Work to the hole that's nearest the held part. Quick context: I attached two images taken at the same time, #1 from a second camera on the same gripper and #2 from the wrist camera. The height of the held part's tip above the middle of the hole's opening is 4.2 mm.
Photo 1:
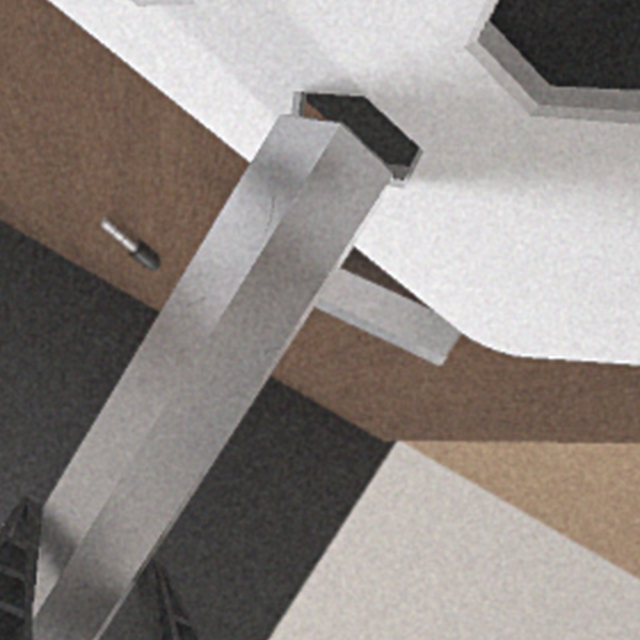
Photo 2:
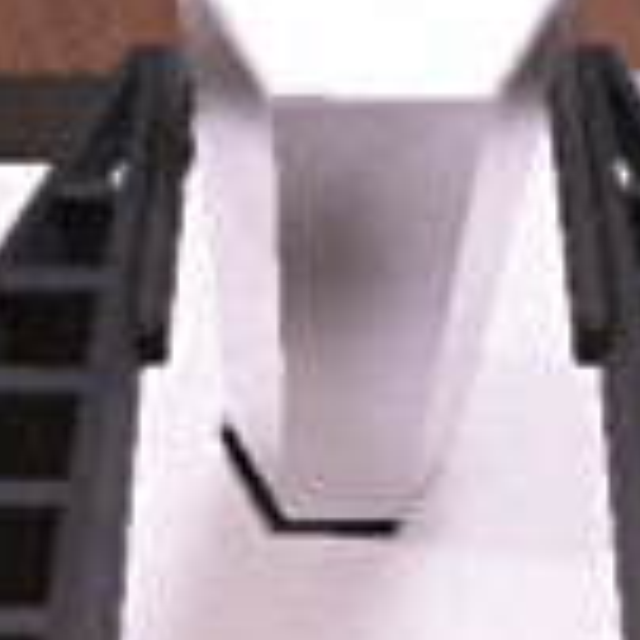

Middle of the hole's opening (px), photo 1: (351, 142)
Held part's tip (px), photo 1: (333, 158)
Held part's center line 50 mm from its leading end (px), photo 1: (188, 390)
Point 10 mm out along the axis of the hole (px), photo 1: (322, 192)
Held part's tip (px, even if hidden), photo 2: (346, 424)
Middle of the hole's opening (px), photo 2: (333, 433)
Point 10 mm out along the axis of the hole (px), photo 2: (332, 410)
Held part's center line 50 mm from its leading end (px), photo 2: (357, 271)
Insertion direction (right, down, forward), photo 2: [0.00, 0.42, 0.91]
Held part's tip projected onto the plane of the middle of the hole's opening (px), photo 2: (346, 434)
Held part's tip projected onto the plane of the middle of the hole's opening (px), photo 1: (346, 136)
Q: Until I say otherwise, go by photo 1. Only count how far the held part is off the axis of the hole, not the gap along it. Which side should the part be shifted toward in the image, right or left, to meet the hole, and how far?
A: Right, 1.4 mm
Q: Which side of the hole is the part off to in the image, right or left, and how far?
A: Left, 1.4 mm
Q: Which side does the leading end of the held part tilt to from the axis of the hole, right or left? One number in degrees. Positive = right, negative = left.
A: 2
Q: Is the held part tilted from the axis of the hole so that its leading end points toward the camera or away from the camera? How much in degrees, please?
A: 0°
